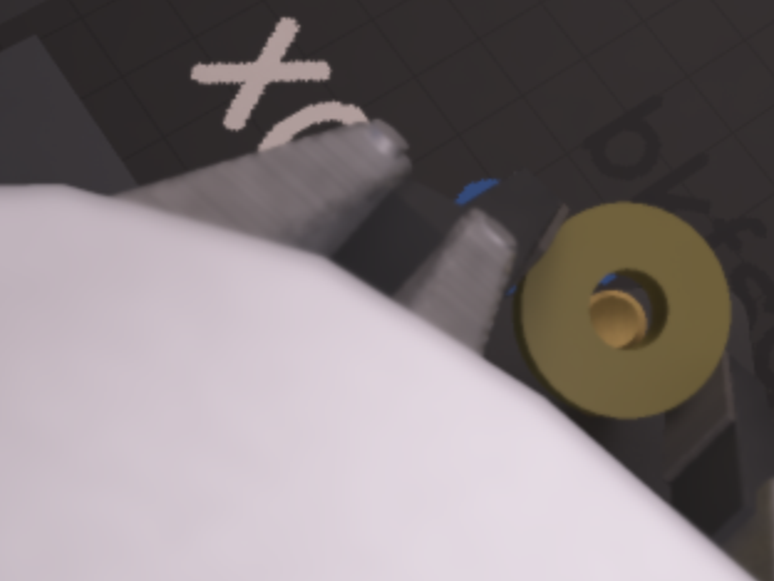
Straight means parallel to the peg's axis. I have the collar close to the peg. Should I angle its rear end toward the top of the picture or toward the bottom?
Top

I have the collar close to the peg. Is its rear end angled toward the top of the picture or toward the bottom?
Bottom

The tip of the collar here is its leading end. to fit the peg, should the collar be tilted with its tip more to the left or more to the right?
right
